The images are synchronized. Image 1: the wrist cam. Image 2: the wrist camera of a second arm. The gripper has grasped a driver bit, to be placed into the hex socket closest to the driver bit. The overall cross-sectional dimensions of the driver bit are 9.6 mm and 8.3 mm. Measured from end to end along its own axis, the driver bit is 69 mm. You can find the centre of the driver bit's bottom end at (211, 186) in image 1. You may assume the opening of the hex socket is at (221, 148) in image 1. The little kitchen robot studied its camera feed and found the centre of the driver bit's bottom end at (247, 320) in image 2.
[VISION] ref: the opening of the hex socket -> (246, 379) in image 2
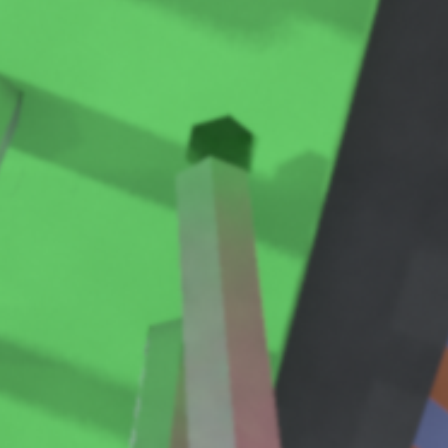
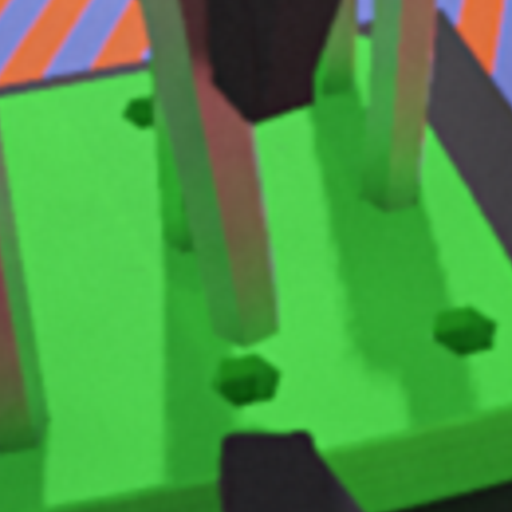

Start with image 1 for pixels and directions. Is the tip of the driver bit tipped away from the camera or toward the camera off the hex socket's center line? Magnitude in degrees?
8.6° toward

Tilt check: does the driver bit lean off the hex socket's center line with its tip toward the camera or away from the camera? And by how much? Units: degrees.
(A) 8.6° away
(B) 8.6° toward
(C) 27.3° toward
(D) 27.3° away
B

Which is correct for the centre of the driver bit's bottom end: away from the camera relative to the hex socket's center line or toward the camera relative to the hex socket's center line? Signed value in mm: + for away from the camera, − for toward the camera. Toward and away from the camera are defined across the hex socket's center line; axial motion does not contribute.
0

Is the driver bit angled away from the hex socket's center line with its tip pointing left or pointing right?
left

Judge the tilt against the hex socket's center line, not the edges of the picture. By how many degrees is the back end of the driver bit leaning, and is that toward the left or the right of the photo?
6.4°, toward the right.

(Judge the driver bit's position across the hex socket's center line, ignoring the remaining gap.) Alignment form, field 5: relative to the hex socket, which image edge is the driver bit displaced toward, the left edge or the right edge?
Left edge

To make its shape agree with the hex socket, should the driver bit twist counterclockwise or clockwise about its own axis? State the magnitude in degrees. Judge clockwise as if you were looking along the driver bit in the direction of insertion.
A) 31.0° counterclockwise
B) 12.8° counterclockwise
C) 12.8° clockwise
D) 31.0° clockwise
C

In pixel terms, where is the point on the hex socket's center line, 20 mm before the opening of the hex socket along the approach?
(214, 230)

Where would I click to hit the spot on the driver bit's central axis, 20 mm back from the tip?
(221, 302)

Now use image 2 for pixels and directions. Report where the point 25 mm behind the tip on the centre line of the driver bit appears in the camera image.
(224, 195)

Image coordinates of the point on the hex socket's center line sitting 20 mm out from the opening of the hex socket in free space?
(246, 272)

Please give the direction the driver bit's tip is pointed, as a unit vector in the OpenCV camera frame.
[0.21, 0.66, 0.72]

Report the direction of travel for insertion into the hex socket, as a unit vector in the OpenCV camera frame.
[0.10, 0.77, 0.63]

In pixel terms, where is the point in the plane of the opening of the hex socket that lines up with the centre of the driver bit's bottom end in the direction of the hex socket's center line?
(247, 374)

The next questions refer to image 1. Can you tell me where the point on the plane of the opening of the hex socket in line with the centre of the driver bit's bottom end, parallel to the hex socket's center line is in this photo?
(215, 145)

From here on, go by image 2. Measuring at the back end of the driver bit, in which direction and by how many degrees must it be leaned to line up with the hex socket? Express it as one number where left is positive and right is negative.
-5.6°
